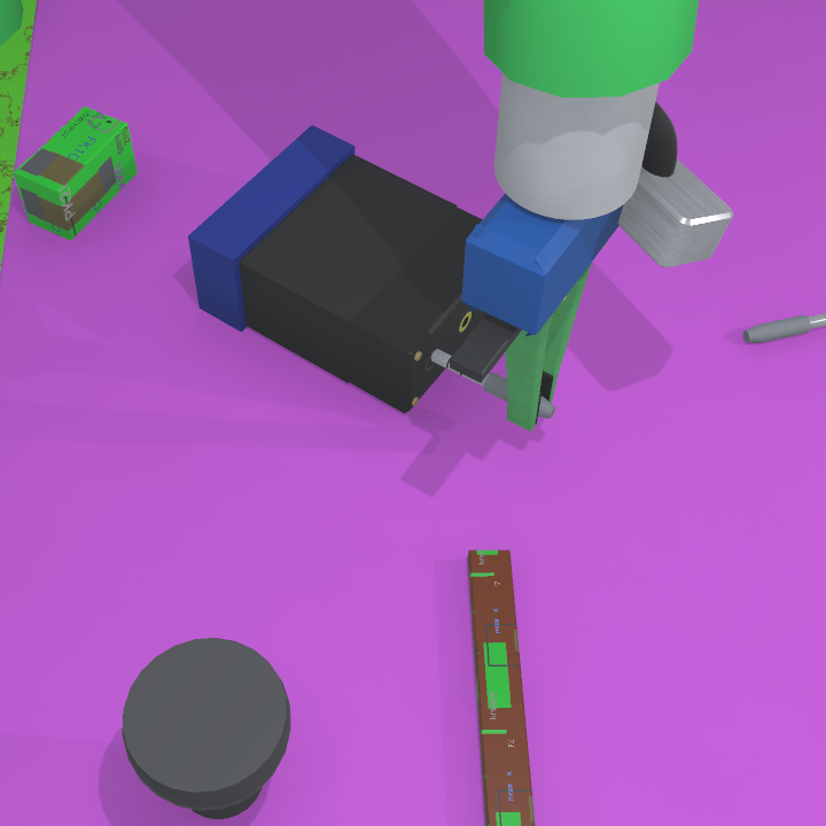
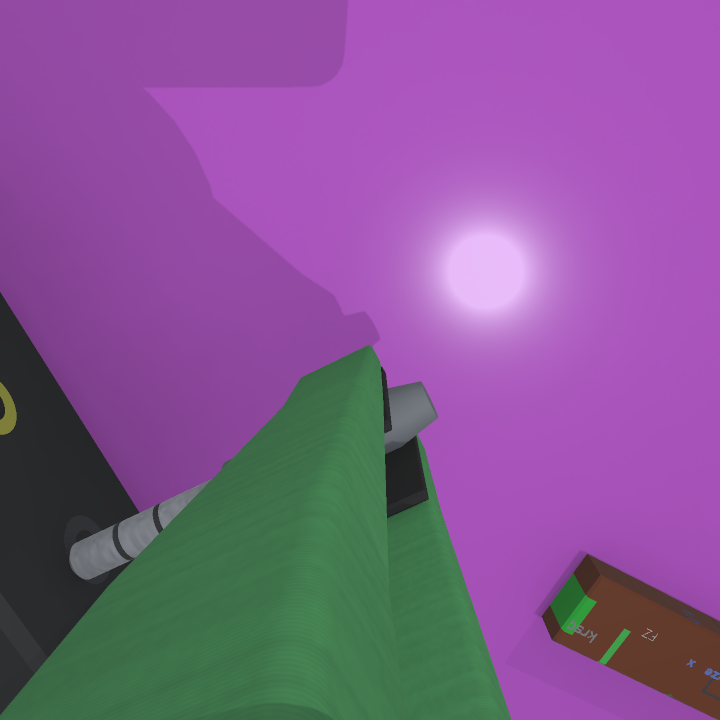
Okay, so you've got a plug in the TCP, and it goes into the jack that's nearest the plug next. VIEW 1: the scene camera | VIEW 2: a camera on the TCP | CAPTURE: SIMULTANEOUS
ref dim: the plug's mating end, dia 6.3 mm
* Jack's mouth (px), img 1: (432, 360)
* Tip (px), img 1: (433, 354)
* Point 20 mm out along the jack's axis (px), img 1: (467, 379)
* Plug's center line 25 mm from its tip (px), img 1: (479, 376)
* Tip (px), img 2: (78, 563)
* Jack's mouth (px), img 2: (88, 549)
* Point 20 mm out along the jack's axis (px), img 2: (191, 503)
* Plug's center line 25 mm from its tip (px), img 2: (210, 501)
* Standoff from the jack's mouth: 0.2 mm
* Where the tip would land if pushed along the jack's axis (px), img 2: (77, 563)
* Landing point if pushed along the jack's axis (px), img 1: (432, 354)

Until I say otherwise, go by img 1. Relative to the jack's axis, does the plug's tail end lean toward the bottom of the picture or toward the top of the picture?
Up

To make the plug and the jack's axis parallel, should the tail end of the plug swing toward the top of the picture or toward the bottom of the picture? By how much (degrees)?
2 deg down

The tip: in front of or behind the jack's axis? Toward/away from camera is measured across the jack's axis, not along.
In front

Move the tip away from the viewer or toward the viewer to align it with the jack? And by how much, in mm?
3.6 mm away

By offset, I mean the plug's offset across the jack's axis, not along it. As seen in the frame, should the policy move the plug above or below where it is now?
Below

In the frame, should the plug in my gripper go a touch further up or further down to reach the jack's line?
down

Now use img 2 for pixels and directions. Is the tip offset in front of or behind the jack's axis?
In front

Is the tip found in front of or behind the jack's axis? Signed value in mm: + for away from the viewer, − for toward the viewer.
-4.4
